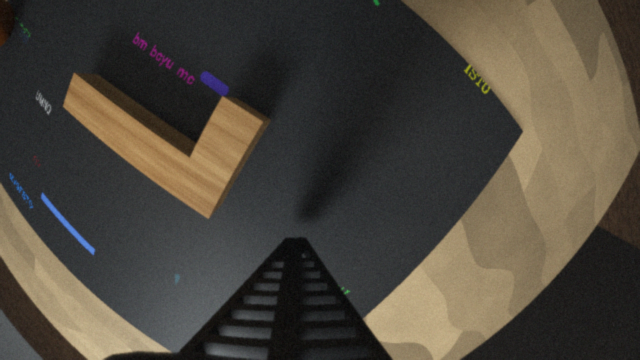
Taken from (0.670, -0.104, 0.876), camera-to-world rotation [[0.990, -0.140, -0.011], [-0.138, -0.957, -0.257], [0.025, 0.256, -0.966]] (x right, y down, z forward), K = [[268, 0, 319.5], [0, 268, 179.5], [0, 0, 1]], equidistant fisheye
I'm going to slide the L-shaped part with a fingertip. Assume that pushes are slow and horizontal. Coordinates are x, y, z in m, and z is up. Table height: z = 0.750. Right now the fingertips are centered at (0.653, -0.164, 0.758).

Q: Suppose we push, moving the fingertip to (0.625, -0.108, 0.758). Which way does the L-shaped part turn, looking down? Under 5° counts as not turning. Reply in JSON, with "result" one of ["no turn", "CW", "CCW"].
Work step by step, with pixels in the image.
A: The push goes from (296, 241) to (217, 138).
In the image, it goes mostly up.
The center of mass is at (156, 135).
The push's line passes right of the center of mass.
Pushing up, right of the center of mass, turns it counterclockwise.
Answer: {"result": "CCW"}

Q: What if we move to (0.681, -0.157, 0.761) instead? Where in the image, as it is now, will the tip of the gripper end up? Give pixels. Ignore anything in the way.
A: (353, 223)

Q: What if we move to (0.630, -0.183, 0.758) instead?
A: (261, 276)

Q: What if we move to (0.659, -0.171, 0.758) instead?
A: (310, 251)
